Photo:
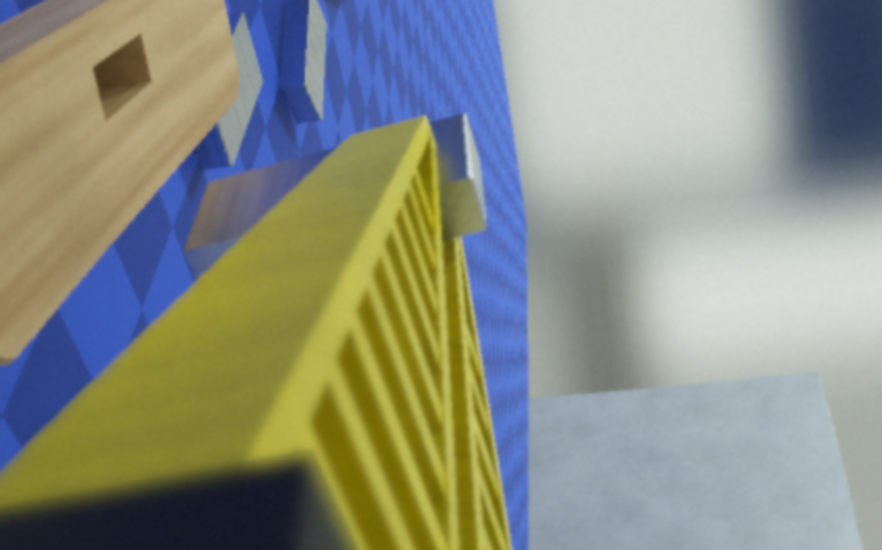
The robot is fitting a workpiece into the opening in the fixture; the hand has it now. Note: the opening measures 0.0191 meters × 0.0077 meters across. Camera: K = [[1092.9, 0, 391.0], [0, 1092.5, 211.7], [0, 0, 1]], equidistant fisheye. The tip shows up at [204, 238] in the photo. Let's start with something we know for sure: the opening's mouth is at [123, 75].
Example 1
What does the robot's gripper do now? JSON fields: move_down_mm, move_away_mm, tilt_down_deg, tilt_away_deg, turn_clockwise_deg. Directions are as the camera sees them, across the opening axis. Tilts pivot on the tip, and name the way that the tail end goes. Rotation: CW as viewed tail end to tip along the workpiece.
{"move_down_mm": -23.1, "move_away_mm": 12.4, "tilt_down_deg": 9, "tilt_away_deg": -2, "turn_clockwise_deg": 6}
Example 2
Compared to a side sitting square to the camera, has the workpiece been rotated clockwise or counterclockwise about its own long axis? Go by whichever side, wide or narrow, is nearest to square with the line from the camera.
counterclockwise
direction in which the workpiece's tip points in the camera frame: [-0.96, 0.24, 0.15]
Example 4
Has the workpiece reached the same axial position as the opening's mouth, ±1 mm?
no
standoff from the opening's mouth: 14 mm
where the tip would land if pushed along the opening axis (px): [107, 248]
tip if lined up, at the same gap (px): [215, 61]
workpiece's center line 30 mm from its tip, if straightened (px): [438, 216]
